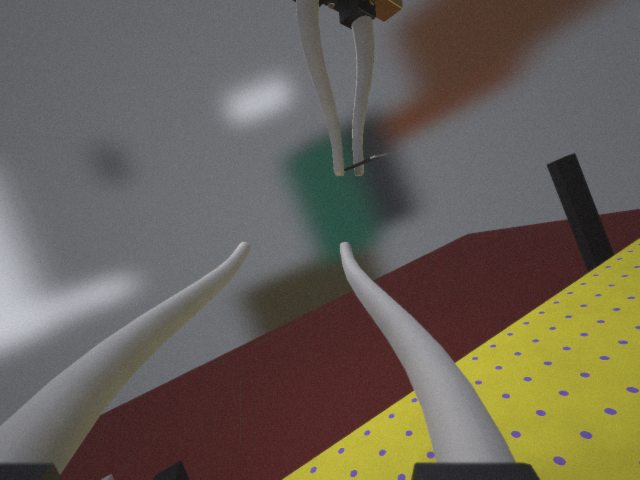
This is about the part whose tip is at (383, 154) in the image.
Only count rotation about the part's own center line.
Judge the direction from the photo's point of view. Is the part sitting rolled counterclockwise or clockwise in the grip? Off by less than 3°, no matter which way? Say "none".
Counterclockwise
